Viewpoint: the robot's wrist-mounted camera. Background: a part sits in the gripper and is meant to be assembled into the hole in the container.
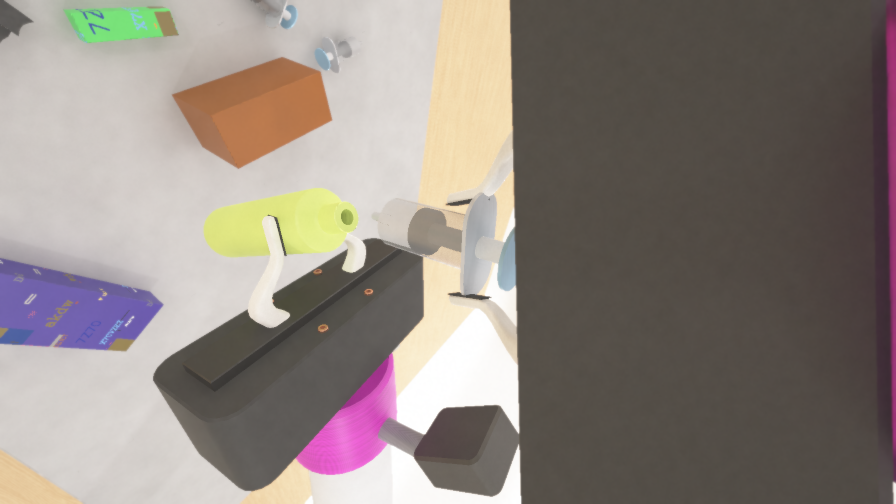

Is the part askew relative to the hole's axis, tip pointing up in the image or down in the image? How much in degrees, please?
up, 17°
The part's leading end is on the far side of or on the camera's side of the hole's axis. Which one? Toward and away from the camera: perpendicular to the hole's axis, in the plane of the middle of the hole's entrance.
far side
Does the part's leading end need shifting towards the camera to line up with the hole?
yes
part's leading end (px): (374, 215)
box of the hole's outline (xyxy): [340, 209, 353, 225]
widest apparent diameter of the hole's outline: 16 px
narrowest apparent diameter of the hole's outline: 12 px
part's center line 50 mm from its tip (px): (466, 242)
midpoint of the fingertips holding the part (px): (451, 249)
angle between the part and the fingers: 26°
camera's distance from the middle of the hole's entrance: 15.6 cm
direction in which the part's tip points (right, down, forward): [-0.83, -0.26, 0.49]
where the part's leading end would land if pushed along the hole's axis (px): (366, 216)
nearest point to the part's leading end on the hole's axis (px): (355, 216)
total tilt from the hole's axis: 17°
